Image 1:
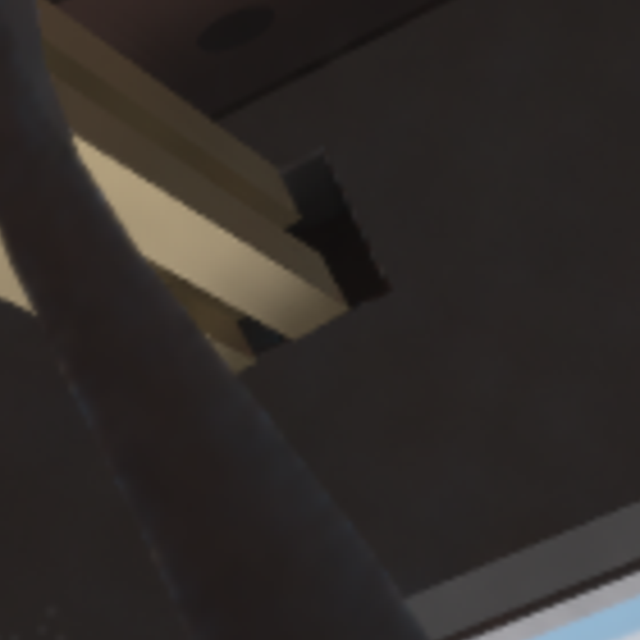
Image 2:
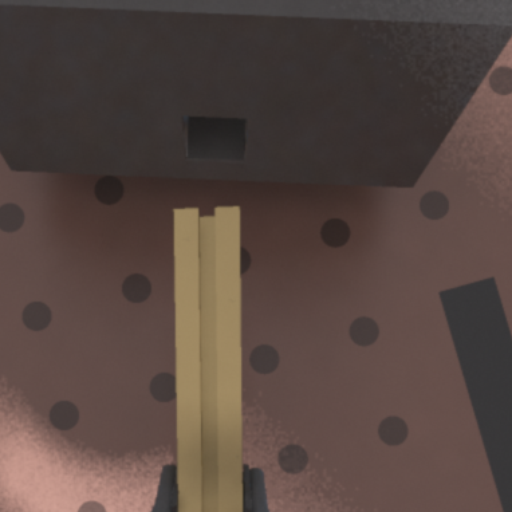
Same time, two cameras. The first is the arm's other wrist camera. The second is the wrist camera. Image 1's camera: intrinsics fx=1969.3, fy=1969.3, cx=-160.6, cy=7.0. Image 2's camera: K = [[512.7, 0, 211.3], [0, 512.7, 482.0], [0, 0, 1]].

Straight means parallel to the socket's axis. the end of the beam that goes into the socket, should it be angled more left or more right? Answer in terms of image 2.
right
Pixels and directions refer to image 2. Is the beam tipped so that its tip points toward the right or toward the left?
Its tip points toward the left.
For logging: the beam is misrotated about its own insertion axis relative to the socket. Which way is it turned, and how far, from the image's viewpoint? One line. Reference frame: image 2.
counterclockwise 3 degrees
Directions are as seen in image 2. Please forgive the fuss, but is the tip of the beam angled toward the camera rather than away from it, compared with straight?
Yes
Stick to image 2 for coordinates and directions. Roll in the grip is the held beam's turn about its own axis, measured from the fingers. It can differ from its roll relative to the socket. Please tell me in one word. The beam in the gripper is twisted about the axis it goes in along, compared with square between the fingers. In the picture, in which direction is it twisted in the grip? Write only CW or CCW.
CCW
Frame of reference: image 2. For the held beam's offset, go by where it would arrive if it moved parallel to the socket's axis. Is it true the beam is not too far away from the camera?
Yes
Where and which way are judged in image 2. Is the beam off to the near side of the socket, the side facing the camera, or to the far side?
near
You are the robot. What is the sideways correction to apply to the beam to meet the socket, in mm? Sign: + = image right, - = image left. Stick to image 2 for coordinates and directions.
+1 mm
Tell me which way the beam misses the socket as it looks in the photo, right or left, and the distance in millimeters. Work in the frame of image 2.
Left, 1 millimeter
